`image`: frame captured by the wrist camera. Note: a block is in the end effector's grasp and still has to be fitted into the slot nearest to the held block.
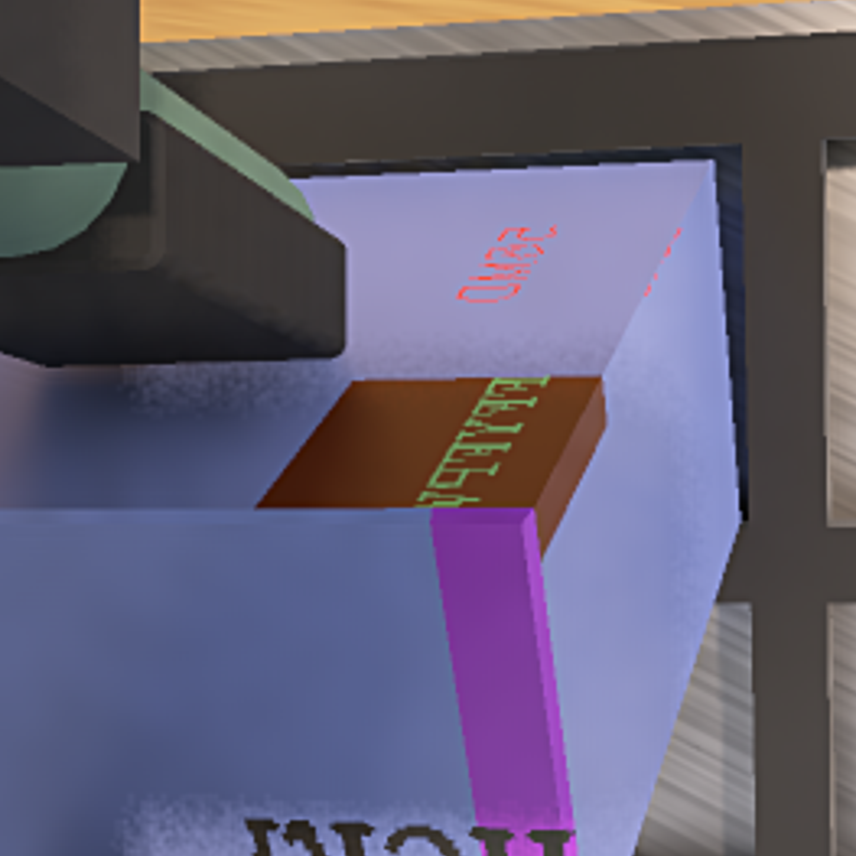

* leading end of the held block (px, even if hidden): (398, 352)
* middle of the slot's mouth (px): (417, 347)
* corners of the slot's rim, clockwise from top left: (96, 173), (741, 142), (749, 528), (125, 532)
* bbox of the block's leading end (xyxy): [63, 165, 733, 511]
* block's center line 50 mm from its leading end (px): (172, 656)
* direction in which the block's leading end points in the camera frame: [0.23, -0.49, 0.84]
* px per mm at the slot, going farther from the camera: 11.2
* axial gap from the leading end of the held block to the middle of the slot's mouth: 0.006 m
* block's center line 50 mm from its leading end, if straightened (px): (166, 414)
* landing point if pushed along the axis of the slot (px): (417, 347)

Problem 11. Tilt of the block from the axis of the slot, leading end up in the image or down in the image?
up

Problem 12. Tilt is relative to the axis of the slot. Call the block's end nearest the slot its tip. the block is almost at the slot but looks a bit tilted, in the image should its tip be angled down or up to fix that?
its tip should be angled down.

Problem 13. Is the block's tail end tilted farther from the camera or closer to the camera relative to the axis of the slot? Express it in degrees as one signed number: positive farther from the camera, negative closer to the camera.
6.2

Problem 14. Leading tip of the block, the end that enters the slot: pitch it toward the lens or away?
Away
